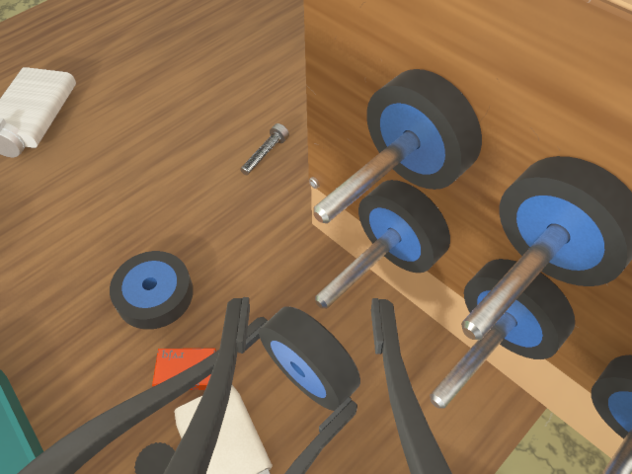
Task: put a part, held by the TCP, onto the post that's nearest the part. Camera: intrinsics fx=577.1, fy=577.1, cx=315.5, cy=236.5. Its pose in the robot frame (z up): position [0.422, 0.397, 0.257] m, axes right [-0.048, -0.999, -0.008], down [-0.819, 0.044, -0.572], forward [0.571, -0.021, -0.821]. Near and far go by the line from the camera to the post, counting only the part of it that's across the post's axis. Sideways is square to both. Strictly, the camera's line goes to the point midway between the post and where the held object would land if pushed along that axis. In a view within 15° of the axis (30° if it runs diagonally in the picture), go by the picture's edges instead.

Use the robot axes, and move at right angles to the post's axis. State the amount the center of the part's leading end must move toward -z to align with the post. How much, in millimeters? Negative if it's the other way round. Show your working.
Move toward the bottom of the picture ≈ -11.5 mm, along [-0.69, -0.65, -0.33]
Move away from the viewer ≈ 3.3 mm, along [0.24, 0.22, -0.95]
z: -11.5 × -0.33 + 3.3 × -0.95 = 0.7 mm
Final answer: -0.7

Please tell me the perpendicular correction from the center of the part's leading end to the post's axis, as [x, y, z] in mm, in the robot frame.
[8.7, 8.1, 0.6]

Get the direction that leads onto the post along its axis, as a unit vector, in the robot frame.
[0.68, -0.73, 0.00]
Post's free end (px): (318, 304)
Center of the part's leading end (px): (320, 346)
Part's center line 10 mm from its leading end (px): (301, 366)
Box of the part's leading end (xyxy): [281, 305, 361, 386]
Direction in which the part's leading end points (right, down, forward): [0.68, -0.61, 0.42]
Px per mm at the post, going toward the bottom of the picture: 2.7
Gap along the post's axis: 11.6 mm
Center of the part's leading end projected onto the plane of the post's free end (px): (342, 325)
